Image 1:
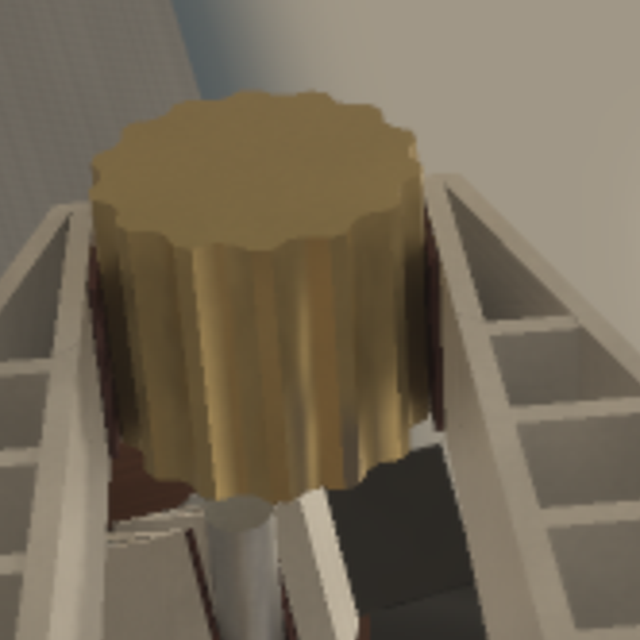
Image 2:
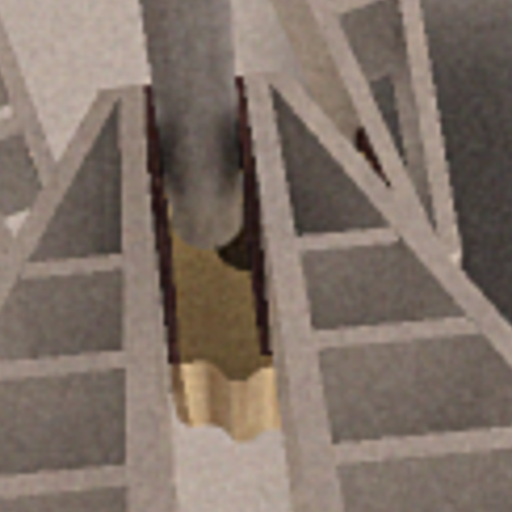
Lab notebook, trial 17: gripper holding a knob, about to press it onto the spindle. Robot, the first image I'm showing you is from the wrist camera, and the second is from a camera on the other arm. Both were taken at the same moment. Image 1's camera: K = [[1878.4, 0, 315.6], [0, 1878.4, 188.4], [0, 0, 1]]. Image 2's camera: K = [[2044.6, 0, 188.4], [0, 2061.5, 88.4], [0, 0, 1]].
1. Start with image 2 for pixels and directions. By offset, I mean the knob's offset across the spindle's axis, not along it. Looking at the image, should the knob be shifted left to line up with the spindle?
Yes
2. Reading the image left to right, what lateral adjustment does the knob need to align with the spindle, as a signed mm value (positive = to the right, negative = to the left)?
-3.4 mm
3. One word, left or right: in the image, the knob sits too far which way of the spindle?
right
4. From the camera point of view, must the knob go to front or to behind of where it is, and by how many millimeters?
To front, 1.5 mm
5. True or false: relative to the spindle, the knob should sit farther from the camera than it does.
False
